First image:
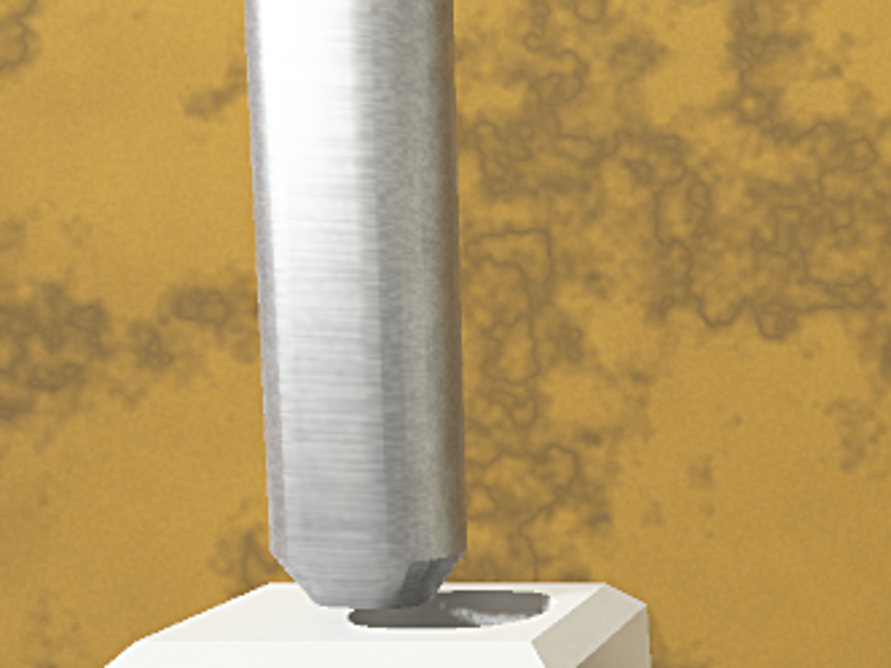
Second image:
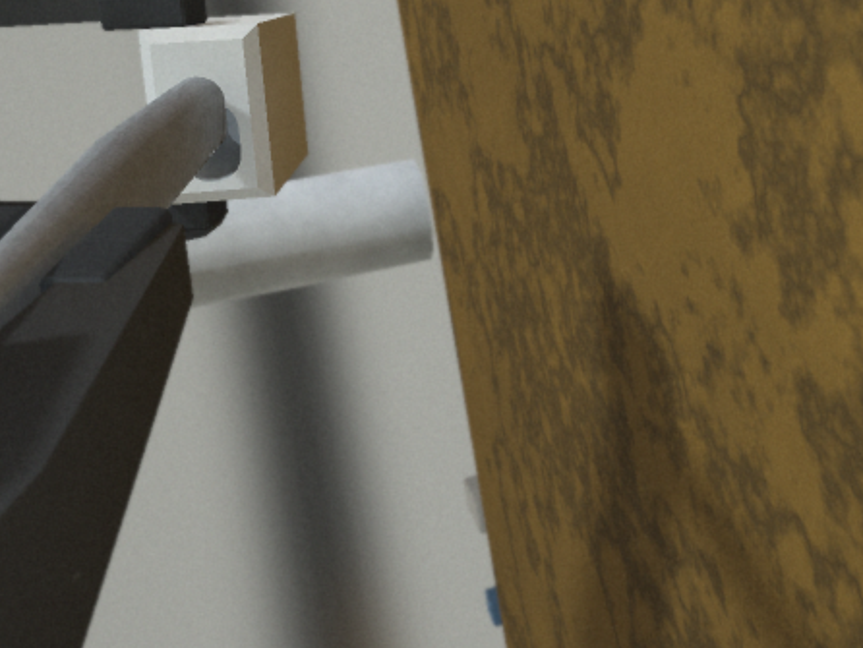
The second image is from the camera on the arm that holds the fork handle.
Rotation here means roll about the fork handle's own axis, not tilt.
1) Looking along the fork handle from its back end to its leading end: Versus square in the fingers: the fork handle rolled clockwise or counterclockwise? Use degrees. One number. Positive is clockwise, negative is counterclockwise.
-1
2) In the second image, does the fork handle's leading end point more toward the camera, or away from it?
away
